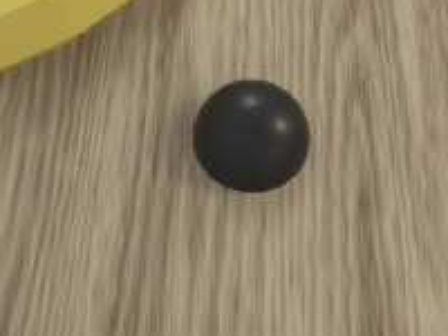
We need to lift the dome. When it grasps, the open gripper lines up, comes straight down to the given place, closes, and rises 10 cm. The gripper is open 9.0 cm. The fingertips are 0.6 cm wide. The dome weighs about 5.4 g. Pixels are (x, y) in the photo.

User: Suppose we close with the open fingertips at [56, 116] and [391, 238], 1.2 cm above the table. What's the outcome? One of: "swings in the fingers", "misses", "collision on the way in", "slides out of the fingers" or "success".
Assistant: misses
